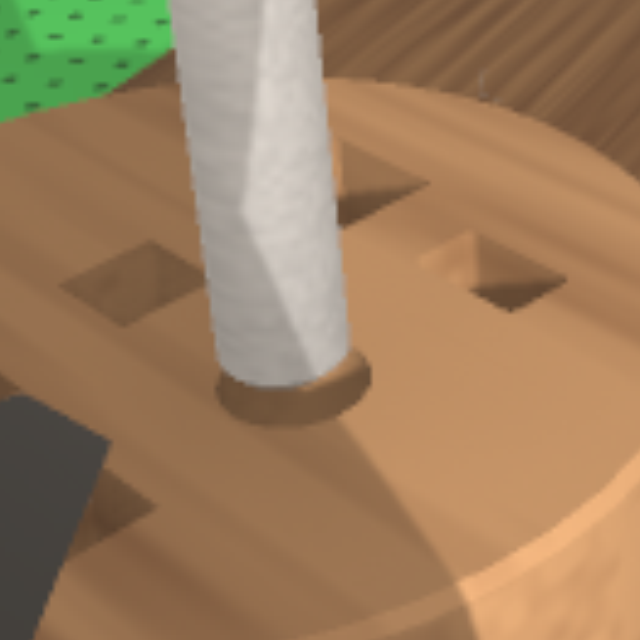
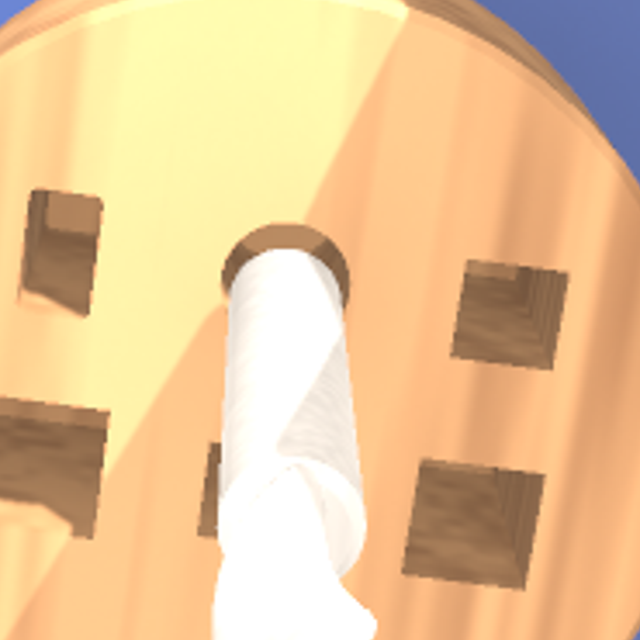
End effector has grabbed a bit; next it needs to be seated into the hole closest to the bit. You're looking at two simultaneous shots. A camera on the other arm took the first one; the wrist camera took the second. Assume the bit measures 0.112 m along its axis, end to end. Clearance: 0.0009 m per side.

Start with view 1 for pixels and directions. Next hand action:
It's lined up and straight, so push it straight in.
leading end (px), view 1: (284, 358)
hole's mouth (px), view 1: (294, 380)
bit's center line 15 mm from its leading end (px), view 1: (264, 185)
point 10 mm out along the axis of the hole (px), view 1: (280, 268)
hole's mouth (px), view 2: (285, 284)
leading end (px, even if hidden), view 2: (284, 298)
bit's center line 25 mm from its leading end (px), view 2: (287, 397)
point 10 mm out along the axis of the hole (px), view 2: (286, 319)
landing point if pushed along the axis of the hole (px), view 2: (284, 293)
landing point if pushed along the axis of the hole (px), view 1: (287, 377)
